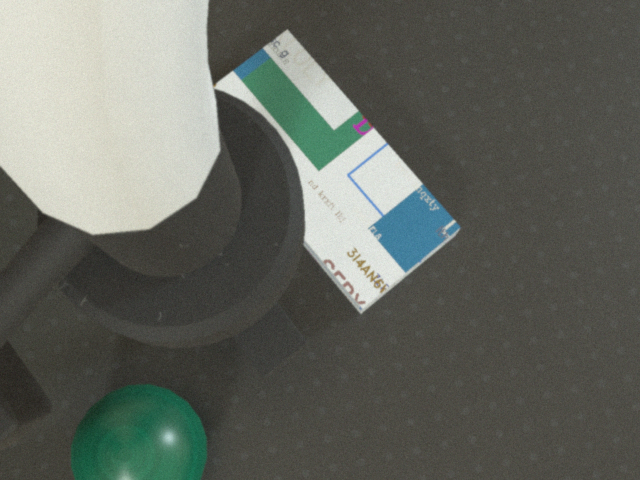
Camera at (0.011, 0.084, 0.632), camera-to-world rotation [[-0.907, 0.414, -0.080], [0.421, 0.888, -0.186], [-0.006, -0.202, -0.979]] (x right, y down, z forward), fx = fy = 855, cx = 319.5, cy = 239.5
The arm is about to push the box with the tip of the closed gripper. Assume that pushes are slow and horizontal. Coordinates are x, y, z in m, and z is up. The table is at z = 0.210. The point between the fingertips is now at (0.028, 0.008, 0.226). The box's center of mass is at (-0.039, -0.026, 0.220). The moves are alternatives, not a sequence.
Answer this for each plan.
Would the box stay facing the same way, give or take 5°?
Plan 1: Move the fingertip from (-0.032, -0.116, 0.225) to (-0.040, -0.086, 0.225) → Yes
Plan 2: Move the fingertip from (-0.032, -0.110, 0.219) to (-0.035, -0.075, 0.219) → Yes
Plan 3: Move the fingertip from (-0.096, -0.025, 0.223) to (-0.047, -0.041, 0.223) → No
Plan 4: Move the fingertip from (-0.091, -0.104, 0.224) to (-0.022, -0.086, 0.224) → No
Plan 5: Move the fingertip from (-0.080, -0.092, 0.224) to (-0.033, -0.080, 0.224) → No
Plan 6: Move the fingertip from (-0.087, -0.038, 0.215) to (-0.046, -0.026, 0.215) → Yes
